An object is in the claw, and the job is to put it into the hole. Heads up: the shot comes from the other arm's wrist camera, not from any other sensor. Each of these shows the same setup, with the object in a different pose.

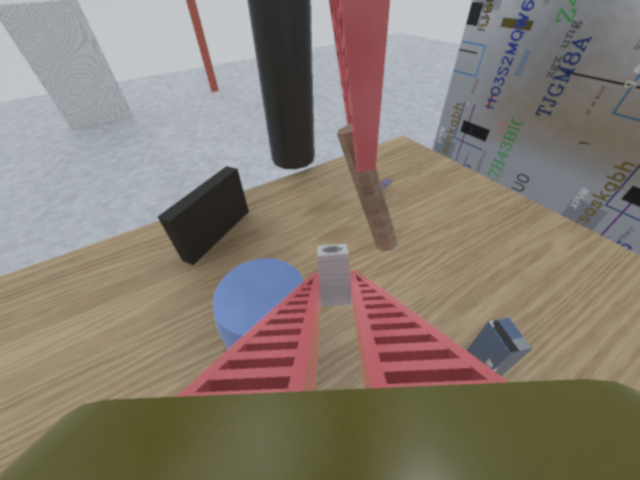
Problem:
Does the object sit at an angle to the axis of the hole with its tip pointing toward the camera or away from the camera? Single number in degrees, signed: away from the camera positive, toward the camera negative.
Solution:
20

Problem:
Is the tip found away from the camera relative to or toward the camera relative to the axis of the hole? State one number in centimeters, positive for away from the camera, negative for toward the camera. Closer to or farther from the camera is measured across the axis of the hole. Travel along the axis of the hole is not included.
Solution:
-0.3

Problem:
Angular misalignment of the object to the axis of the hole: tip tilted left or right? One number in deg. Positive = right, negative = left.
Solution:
15

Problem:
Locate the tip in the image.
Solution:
(387, 244)

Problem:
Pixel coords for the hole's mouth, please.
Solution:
(332, 249)

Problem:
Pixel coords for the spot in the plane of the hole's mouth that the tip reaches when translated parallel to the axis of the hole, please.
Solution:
(387, 248)

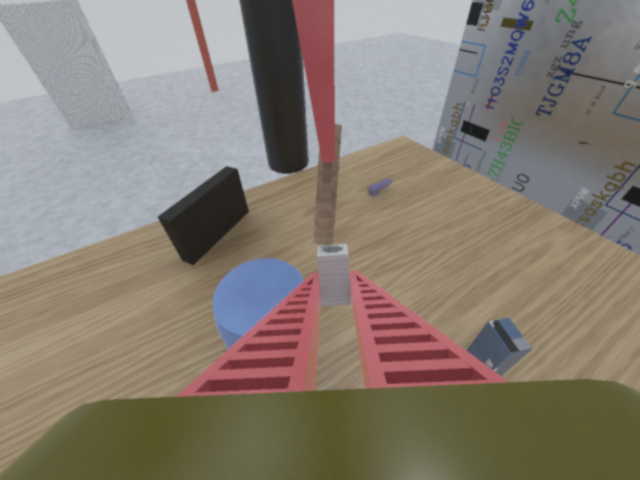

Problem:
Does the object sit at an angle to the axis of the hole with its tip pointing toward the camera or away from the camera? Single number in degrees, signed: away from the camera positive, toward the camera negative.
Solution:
-2

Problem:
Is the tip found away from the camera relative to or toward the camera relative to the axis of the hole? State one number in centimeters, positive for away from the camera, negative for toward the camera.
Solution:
0.6

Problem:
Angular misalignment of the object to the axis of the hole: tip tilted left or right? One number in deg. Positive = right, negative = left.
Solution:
-8

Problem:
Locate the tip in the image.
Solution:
(323, 242)

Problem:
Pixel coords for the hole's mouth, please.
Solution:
(332, 249)

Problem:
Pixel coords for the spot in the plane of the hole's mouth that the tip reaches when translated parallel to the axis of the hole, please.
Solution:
(323, 245)

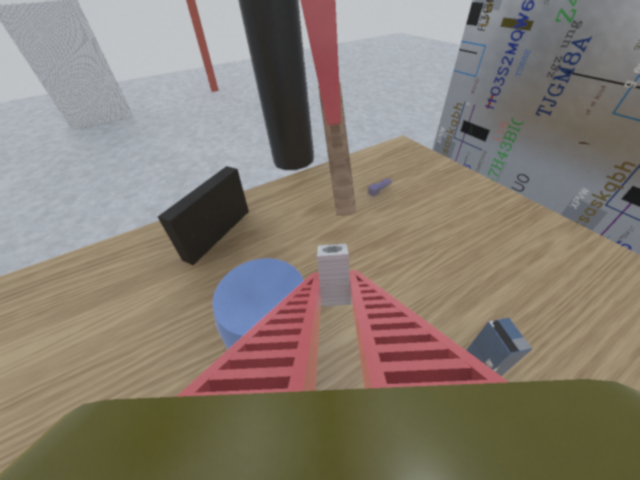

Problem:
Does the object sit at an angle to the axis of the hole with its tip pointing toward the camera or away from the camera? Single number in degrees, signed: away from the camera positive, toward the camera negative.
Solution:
-2

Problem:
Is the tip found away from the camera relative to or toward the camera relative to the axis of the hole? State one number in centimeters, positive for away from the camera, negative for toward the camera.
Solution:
0.1

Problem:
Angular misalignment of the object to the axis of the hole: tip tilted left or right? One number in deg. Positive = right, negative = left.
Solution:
4

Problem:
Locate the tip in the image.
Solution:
(346, 213)

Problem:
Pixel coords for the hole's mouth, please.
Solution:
(332, 249)

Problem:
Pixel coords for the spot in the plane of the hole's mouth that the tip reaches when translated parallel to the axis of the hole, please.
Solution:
(348, 247)

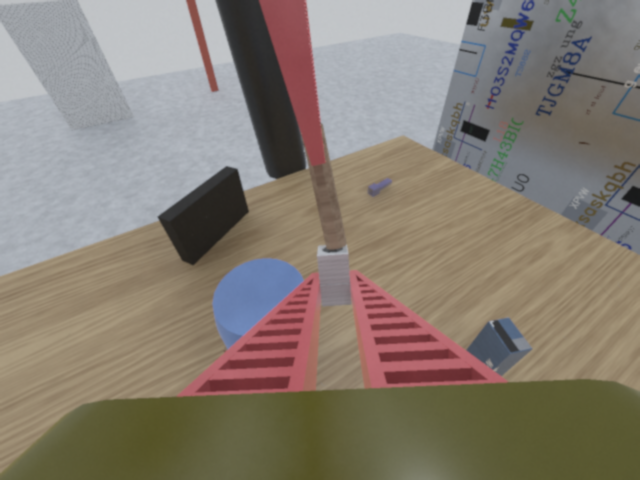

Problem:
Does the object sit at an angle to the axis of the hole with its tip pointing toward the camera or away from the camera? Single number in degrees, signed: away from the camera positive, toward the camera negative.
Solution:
-1

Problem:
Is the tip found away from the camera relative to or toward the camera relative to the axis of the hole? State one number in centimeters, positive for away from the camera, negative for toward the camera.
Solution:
0.0

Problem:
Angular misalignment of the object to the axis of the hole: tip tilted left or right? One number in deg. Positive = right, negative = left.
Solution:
7

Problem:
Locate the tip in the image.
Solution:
(336, 245)

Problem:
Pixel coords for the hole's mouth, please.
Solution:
(332, 249)

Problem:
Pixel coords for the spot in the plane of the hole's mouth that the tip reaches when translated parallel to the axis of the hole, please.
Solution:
(336, 248)

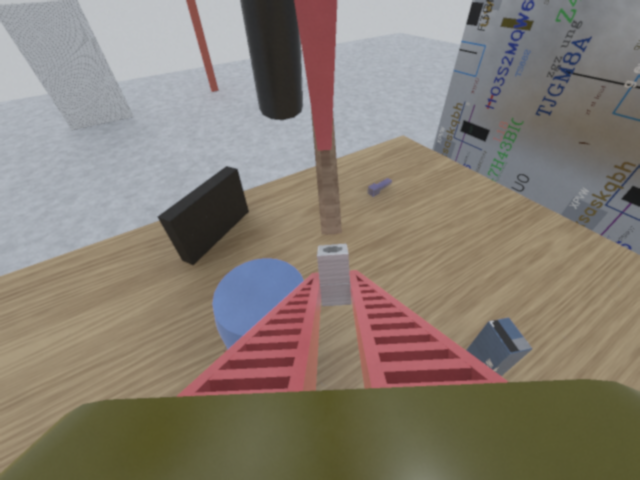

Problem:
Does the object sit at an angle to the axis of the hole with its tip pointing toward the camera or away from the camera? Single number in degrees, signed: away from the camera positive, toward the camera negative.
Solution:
-6

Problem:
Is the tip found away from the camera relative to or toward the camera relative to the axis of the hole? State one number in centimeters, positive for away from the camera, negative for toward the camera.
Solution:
-0.2

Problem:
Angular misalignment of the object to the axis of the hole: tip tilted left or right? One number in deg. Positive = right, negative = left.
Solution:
0

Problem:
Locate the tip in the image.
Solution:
(331, 232)

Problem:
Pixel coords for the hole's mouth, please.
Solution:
(332, 249)

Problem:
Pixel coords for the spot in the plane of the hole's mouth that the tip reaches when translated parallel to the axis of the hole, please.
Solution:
(333, 250)

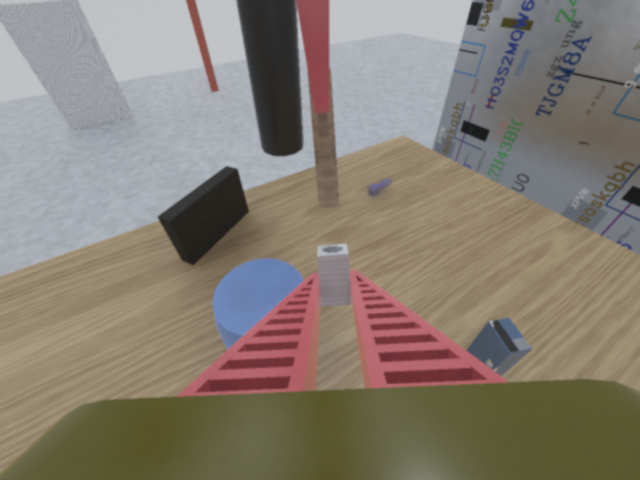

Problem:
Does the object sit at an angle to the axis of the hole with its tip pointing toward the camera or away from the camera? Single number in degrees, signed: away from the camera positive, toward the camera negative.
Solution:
0

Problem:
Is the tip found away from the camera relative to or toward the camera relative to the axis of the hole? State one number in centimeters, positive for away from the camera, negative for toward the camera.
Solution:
0.0

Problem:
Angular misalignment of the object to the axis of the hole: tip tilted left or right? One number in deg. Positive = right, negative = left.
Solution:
0

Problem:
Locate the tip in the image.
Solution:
(329, 205)

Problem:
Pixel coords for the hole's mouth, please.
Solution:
(332, 249)

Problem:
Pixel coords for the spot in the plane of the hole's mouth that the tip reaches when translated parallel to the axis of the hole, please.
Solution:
(332, 249)

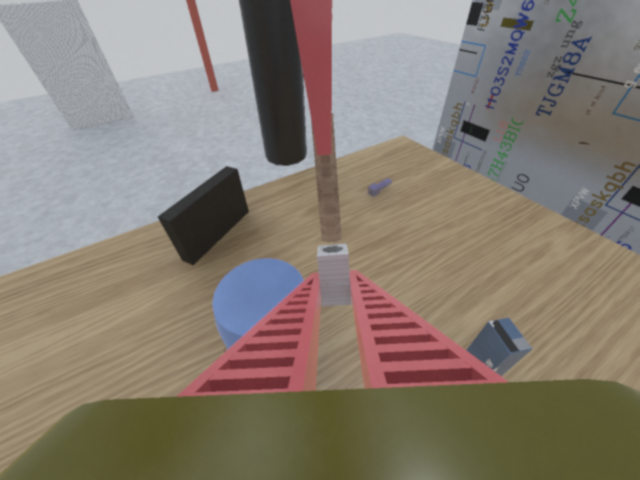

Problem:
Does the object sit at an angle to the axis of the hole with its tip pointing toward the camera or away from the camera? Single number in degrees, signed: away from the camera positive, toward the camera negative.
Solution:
0

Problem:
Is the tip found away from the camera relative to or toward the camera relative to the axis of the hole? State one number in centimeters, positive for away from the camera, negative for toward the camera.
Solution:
0.0

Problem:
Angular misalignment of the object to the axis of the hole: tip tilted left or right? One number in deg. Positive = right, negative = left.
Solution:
0

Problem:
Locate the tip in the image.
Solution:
(331, 239)

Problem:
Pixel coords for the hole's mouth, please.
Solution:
(332, 249)

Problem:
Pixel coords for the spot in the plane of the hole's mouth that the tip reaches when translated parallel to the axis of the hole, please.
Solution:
(332, 249)

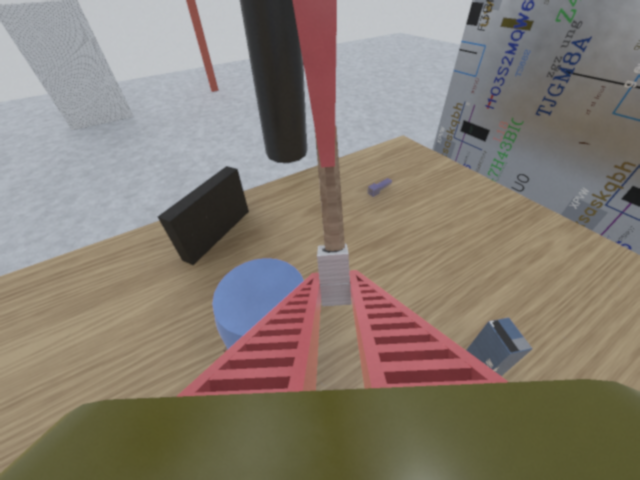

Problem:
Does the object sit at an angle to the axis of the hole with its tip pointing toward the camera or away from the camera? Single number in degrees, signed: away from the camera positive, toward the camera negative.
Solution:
-2

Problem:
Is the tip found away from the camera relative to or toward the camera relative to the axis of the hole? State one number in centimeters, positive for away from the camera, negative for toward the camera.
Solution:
0.1

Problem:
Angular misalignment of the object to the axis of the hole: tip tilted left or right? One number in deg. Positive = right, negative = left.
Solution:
0

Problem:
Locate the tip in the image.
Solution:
(334, 247)

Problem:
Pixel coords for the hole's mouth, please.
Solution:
(332, 249)

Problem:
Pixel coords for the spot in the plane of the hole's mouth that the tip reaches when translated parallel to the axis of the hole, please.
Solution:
(334, 248)
